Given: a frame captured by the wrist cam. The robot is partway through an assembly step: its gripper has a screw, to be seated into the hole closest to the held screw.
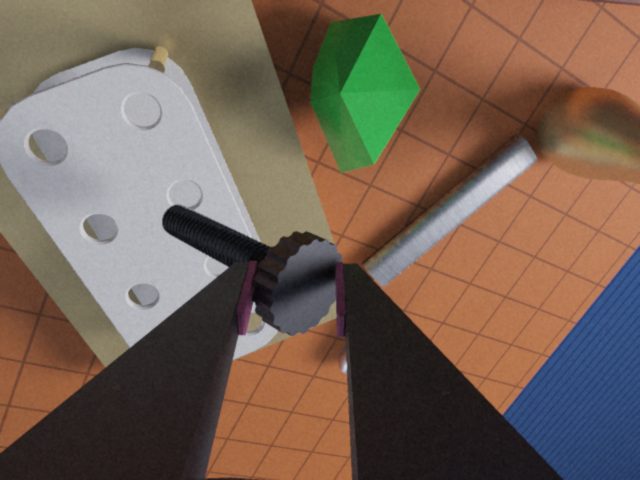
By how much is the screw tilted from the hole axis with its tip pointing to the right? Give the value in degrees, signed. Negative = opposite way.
-32

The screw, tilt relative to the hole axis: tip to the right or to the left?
Left

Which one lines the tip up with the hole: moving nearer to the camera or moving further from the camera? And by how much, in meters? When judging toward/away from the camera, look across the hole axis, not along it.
0.0012 m further

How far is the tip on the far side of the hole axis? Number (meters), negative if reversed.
-0.0012

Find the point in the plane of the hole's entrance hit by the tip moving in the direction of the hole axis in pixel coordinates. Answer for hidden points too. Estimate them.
(176, 192)

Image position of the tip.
(175, 219)

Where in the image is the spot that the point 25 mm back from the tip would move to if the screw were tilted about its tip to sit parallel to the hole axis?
(174, 260)

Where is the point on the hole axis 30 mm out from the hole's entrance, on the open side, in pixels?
(185, 235)

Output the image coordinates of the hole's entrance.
(184, 195)

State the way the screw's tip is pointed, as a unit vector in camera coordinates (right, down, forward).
[-0.72, -0.30, 0.62]

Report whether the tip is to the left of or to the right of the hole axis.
Left

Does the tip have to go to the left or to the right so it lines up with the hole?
Right

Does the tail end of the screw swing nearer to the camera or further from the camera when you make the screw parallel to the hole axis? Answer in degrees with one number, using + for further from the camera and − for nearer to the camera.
+7

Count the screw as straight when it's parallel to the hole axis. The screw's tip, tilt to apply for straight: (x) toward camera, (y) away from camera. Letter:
x

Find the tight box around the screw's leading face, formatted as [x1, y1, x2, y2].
[161, 204, 189, 234]
